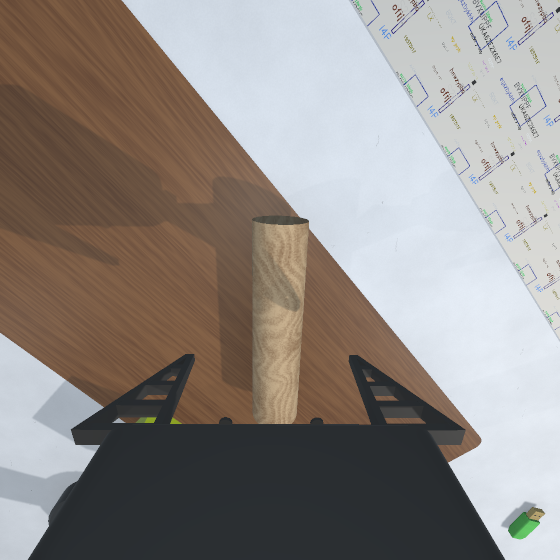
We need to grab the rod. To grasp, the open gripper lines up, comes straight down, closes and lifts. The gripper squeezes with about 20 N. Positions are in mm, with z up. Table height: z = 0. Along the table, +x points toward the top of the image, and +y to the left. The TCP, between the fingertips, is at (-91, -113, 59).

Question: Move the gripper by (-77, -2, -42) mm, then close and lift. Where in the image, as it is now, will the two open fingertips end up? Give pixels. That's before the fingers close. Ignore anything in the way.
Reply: (221, 406) and (331, 406)

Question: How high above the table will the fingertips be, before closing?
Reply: 17 mm

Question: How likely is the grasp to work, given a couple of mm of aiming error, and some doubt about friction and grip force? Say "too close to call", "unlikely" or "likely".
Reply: likely

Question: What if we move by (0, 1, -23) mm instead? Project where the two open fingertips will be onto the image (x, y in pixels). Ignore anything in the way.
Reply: (201, 335) and (338, 336)

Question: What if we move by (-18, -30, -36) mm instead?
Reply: (251, 347) and (376, 348)

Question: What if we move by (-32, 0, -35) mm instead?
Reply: (211, 365) and (333, 366)

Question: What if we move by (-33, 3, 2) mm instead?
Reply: (194, 404) and (340, 405)
